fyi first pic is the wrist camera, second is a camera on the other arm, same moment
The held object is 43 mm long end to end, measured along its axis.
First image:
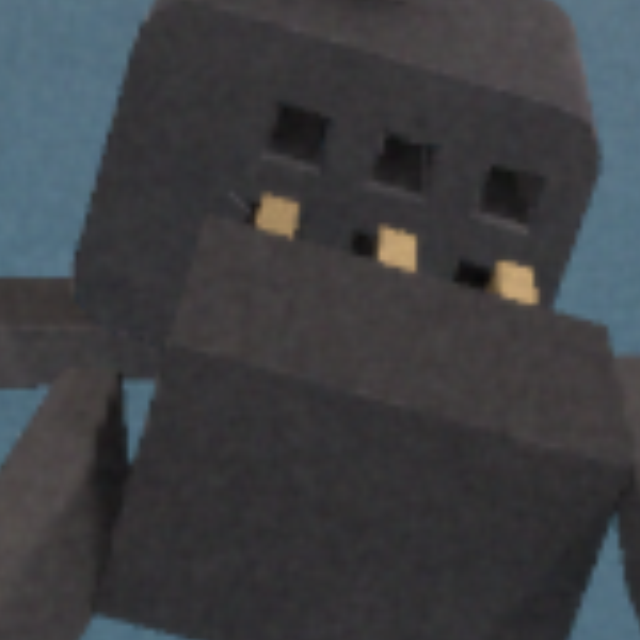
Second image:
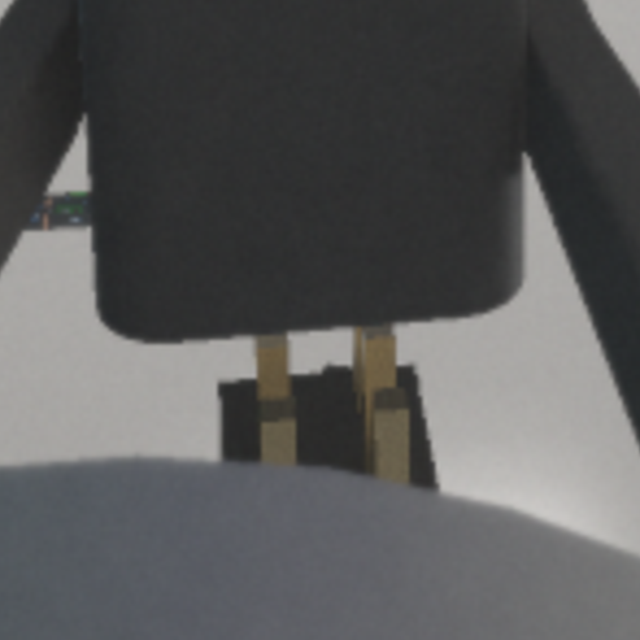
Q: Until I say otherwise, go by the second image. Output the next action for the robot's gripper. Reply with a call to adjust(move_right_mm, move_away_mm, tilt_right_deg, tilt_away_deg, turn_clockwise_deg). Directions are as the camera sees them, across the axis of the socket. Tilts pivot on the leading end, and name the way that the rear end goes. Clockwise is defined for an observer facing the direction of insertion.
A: adjust(-0.2, 0.4, 0, 0, 0)
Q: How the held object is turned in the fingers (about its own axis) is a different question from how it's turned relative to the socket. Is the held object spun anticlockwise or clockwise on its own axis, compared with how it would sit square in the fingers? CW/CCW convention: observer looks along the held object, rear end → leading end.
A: Clockwise
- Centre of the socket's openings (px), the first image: [387, 216]
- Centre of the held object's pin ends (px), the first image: [376, 301]
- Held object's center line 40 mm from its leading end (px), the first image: [359, 518]
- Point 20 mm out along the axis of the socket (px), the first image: [381, 293]
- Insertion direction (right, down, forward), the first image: [0.00, -0.26, 0.97]
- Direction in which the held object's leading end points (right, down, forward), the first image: [0.00, -0.26, 0.97]
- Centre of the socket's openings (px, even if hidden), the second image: [317, 148]
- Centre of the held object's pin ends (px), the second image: [325, 332]
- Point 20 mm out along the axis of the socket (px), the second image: [322, 310]
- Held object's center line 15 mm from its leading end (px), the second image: [328, 448]
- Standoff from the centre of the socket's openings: 0.0225 m
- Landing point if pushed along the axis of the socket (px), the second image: [320, 150]
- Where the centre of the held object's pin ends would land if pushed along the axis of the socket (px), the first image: [384, 213]
